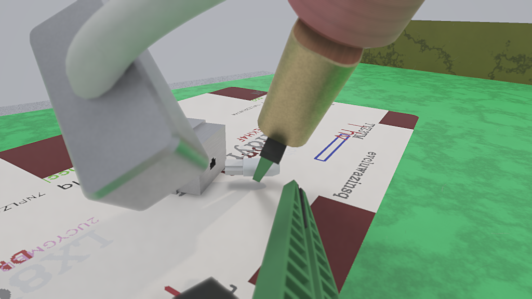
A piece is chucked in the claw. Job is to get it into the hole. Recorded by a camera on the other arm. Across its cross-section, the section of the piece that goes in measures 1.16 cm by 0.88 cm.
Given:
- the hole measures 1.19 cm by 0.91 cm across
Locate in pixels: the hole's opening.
[212, 164]
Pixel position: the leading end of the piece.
[225, 167]
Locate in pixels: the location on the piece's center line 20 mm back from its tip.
[249, 167]
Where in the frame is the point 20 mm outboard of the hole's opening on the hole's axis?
[234, 167]
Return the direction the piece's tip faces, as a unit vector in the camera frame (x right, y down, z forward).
[-1.00, 0.00, -0.06]
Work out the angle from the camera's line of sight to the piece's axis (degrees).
85.6
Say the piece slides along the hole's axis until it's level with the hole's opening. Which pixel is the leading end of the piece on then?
[211, 165]
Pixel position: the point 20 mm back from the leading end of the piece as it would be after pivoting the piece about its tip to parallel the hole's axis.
[247, 170]
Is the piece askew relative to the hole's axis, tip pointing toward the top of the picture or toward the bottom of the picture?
down
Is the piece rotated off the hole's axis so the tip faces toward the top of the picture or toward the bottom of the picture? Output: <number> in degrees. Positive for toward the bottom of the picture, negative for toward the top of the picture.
8.2
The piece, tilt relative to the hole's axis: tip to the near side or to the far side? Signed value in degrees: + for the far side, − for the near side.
-15.7
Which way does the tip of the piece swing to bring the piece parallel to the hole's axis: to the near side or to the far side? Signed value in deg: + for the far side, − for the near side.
15.7
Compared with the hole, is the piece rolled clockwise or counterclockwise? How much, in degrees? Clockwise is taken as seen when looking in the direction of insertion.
Can't tell exactly from this view: probably between 11.0° counterclockwise and 45.0° counterclockwise. I'd look again from closer, or from another side.
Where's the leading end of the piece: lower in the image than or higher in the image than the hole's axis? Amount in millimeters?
1.2 mm lower
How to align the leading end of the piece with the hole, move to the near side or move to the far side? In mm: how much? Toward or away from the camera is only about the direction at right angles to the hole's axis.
Can't tell exactly from this view: probably between 0.0 mm and 10.0 mm to the far side. I'd look again from closer, or from another side.
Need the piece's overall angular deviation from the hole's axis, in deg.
17.7
